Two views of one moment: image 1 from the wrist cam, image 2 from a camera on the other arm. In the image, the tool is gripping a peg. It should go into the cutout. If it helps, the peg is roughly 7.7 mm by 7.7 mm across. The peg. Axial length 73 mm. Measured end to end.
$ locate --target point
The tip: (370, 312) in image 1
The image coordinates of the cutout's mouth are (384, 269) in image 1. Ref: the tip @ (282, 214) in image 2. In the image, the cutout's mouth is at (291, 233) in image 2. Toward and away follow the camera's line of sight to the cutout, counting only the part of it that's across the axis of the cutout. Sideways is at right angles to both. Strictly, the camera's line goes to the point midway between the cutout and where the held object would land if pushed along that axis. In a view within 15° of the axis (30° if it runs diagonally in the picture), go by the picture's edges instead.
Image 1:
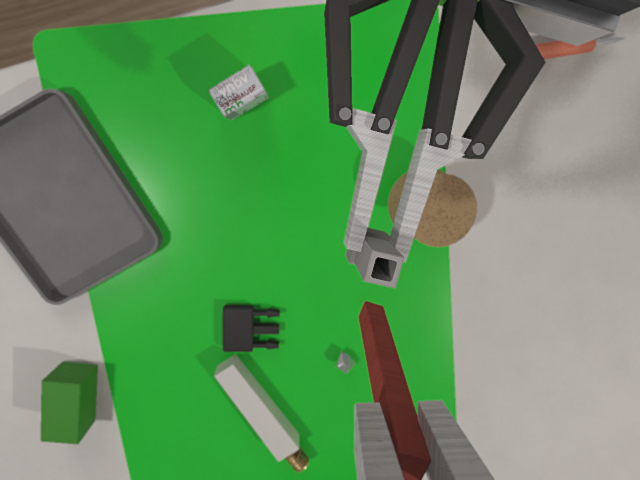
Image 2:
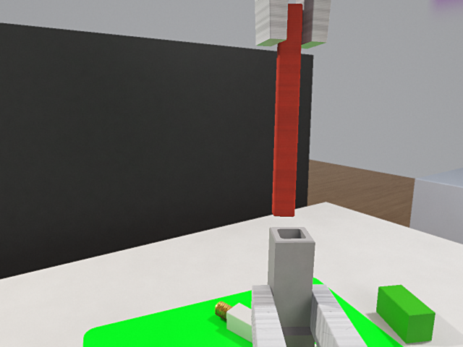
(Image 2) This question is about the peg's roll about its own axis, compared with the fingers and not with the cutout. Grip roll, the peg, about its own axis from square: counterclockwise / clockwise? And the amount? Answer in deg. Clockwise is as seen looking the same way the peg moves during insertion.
Clockwise, 19°
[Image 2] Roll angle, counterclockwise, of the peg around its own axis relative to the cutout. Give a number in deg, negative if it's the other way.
-5
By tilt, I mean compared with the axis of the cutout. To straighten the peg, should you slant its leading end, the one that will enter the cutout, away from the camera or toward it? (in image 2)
away
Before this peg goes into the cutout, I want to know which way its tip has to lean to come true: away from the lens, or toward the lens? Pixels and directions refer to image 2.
Away from the lens
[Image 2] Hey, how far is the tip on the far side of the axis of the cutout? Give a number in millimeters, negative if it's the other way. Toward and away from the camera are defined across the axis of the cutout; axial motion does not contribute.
16
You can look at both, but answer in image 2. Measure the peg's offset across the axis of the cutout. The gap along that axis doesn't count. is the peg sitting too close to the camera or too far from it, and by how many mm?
too far from the camera, 16 mm
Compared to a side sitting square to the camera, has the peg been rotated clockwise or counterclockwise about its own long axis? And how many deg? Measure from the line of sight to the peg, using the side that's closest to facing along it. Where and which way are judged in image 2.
Counterclockwise, 7°
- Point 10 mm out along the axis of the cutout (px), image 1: (389, 277)
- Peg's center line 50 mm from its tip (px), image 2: (287, 76)
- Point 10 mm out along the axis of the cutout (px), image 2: (292, 203)
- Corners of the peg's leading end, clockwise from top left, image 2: (271, 212), (292, 212), (295, 217), (273, 216)
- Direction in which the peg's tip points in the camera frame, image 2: [-0.02, 1.00, 0.10]
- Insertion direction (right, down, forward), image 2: [-0.01, 0.98, 0.21]
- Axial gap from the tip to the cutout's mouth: 1 mm
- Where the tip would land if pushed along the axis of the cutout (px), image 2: (282, 216)
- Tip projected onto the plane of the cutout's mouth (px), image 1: (370, 311)
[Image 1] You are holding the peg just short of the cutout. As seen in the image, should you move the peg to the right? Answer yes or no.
Yes
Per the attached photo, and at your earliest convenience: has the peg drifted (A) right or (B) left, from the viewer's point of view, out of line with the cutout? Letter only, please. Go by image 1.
B
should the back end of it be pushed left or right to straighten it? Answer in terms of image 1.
right
